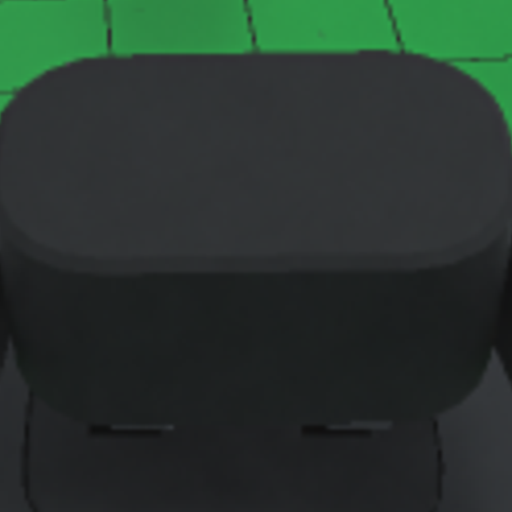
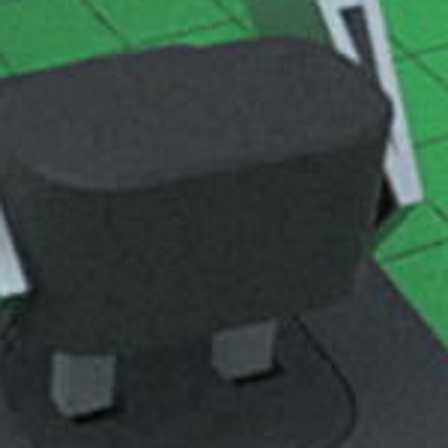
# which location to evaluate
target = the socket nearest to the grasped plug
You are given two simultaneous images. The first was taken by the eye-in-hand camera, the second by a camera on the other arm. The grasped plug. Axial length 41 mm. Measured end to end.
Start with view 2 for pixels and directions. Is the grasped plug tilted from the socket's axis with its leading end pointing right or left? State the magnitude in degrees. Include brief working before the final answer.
Leading end at x=161, y=385
30 mm back along its center line: x=185, y=184
If it were straight, that would be at x=191, y=198
The difference has a component of 7.8 px left
At about 8.79 px/mm, that's 7.8 / 8.79 = 0.9 mm
Its back end leans asin(0.9 / 30) = 2° that way, so its leading end points right
Final answer: 2 degrees right
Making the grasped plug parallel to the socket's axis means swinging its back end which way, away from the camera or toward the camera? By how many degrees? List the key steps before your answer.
If it were straight, the grasped plug would be seen about 46° from end-on
It's seen about 51° from end-on
Its back end leans 51 - 46 = 5° away from the camera, so its leading end points toward the camera
Final answer: 5 degrees toward
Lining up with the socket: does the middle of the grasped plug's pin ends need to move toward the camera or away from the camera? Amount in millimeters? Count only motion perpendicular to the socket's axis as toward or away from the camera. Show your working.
View 2: leading end at x=161, y=385, socket at x=175, y=386
View 1: leading end at x=250, y=413, socket at x=230, y=414
Let g be the gap along the axis, d the offset away from view 2's camera, and s the offset to the right in view 2
s ≈ -1.8 mm
In view 2 it looks -0.2 mm out along the axis: 0.72 g + 0.69 d = -0.2
In view 1 it looks 0.2 mm out along the axis: 0.61 g - 0.69 d + 0.39 s = 0.2
Solving: g = 0.5 mm, d = -0.8 mm
Final answer: 0.8 mm away
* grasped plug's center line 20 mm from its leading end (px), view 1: x=250, y=295
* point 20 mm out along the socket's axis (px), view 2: x=196, y=266
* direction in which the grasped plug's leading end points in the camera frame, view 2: [0.00, 0.76, 0.65]
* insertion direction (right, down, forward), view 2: [-0.01, 0.70, 0.71]
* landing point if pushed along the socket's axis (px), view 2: x=160, y=388
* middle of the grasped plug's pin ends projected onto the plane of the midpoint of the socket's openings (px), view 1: x=250, y=416
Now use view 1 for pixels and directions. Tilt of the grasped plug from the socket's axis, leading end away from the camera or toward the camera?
away
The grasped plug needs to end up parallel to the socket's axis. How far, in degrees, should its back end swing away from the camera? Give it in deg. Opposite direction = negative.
5
